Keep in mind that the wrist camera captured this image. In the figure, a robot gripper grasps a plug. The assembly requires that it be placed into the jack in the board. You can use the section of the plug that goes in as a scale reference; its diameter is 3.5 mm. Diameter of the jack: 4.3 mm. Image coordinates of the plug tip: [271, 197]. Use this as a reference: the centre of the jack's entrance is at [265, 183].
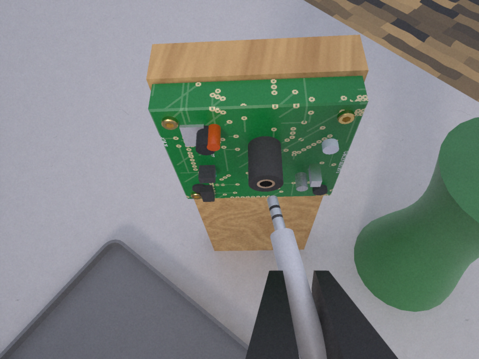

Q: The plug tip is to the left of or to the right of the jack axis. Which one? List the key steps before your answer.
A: Tip at [271, 197], jack at [265, 183]
Gap along the axis ≈ 4.2 mm
Pushed straight in, it lands at [271, 186]
Its miss has a component of 5.2 px right
Scale that way ≈ 3.04 px/mm
Offset = 5.2 / 3.04 = 1.7 mm
Answer: Right

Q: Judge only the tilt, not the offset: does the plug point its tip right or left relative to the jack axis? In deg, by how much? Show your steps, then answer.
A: Tip at [271, 197]
30 mm back along its center line: [295, 285]
If it were straight, that would be at [276, 292]
The difference has a component of 18.8 px right
At about 3.62 px/mm, that's 18.8 / 3.62 = 5.2 mm
Its tail end leans asin(5.2 / 30) = 10° that way, so its tip points left
Answer: Left, 10°

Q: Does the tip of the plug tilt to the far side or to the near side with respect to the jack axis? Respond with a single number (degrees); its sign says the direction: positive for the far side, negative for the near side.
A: 10

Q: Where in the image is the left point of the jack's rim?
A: [259, 184]

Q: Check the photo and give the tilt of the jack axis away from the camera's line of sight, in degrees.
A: 62°

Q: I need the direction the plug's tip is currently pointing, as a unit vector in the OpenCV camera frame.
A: [-0.16, -0.76, 0.63]

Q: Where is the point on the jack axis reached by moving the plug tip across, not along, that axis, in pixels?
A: [266, 195]

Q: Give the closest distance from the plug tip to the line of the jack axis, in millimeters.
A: 2.5 mm
